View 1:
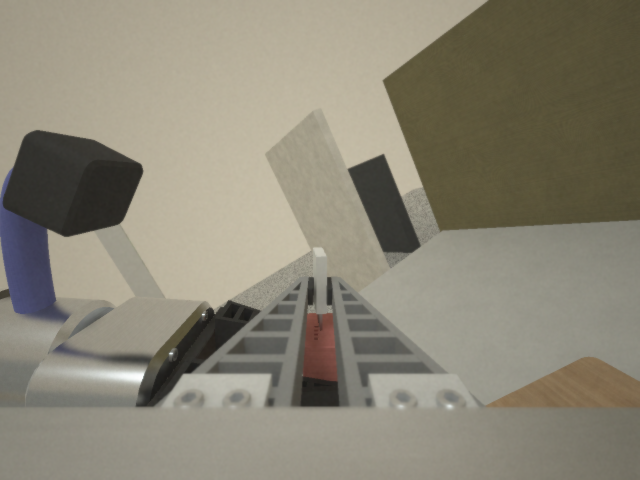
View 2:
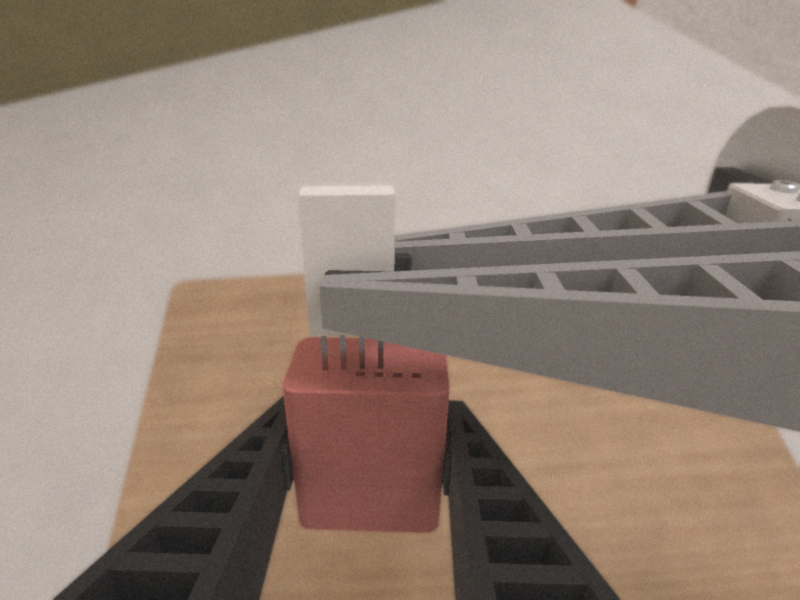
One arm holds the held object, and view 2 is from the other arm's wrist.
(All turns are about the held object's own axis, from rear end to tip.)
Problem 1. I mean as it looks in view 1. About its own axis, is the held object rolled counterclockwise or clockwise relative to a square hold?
Counterclockwise
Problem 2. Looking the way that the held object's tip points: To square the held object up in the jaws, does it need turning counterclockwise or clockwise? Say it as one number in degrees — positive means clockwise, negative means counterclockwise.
+6
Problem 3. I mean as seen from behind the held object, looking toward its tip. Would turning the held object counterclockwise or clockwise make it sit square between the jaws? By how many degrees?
Clockwise, 6 degrees
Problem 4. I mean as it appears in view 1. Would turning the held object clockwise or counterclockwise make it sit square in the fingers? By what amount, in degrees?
Clockwise, 6 degrees
